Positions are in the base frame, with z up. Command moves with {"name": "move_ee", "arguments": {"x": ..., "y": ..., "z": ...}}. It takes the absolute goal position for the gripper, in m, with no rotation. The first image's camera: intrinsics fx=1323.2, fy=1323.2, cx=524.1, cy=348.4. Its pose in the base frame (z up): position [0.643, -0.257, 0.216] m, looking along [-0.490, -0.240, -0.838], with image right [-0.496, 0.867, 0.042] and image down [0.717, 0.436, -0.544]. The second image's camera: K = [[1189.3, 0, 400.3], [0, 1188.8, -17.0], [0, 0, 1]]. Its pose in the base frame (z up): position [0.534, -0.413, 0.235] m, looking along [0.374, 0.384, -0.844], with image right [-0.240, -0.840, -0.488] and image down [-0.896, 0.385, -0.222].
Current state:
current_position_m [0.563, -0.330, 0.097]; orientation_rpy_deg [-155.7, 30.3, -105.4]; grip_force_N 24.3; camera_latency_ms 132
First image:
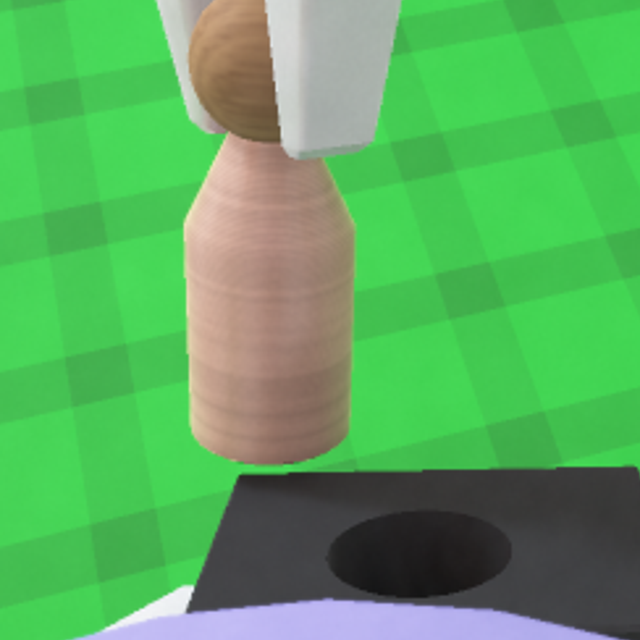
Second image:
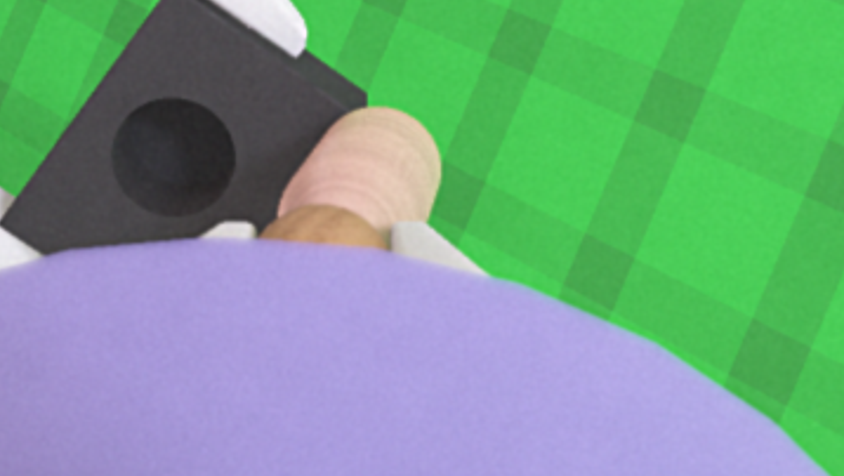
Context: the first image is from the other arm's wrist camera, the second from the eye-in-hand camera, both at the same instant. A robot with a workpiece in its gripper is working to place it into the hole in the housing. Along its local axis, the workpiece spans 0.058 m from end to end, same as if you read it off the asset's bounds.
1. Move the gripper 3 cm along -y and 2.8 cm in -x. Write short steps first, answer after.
Now at [0.563, -0.330, 0.097]
Move by [-0.028, -0.030, 0.000]
x: 0.563 - 0.028 = 0.535
y: -0.330 - 0.030 = -0.360
z: 0.097 + 0.000 = 0.097
So: {"name": "move_ee", "arguments": {"x": 0.535, "y": -0.360, "z": 0.097}}
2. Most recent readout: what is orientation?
[-155.7, 30.3, -105.4]
